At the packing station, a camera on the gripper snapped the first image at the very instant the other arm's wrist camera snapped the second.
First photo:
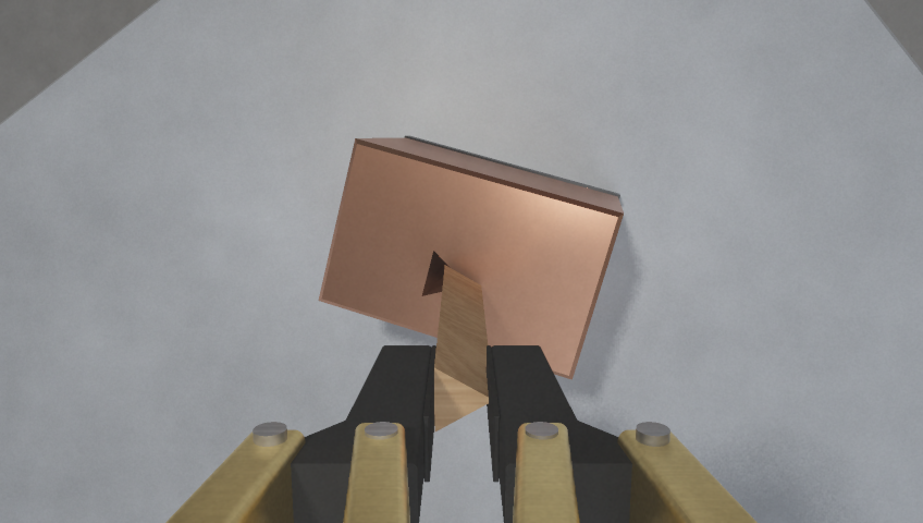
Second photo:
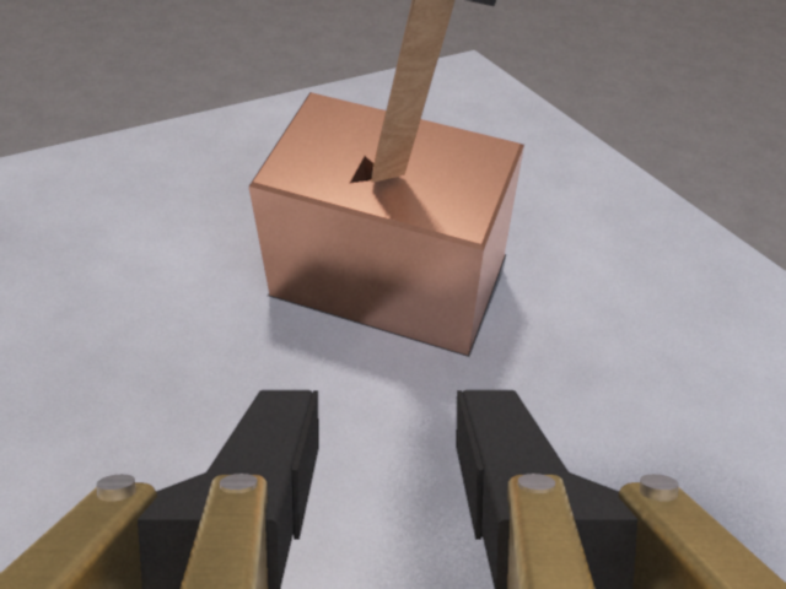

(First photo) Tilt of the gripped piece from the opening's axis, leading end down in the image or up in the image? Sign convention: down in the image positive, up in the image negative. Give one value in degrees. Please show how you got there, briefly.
Leading end at [457, 285]
50 mm back along its center line: [455, 337]
If it were straight, that would be at [417, 327]
The difference has a component of 8.9 px down in the image
At about 4.23 px/mm, that's 8.9 / 4.23 = 2.1 mm
Its rear end leans asin(2.1 / 50) = 2° that way, so its leading end points up in the image
Answer: -2
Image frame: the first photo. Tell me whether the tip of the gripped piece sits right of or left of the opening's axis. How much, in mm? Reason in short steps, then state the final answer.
Leading end at [457, 285], opening at [441, 277]
Gap along the axis ≈ 2.7 mm
Pushed straight in, it lands at [458, 283]
Its miss has a component of 17.8 px right
Scale that way ≈ 3.27 px/mm
Offset = 17.8 / 3.27 = 5.4 mm
Answer: 5.4 mm right
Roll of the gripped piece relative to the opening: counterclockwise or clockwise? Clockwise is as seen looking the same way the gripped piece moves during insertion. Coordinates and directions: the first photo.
Counterclockwise
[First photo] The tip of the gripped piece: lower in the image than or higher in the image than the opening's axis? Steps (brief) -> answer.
Leading end at [457, 285], opening at [441, 277]
Gap along the axis ≈ 2.7 mm
Pushed straight in, it lands at [458, 283]
Its miss has a component of 5.5 px down in the image
Scale that way ≈ 3.28 px/mm
Offset = 5.5 / 3.28 = 1.7 mm
Answer: Lower
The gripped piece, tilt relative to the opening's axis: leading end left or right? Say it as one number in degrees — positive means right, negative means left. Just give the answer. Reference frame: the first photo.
-10
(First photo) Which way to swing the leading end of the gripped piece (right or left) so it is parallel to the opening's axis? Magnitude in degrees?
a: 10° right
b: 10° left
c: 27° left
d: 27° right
a
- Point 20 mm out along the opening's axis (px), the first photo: [426, 291]
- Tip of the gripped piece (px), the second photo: [383, 170]
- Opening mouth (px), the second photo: [368, 172]
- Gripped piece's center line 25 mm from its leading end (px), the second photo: [397, 116]
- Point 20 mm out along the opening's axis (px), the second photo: [367, 126]
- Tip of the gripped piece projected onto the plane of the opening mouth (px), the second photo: [383, 176]
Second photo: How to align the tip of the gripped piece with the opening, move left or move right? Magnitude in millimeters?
5.2 mm left
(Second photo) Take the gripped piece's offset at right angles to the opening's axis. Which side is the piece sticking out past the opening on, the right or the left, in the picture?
right
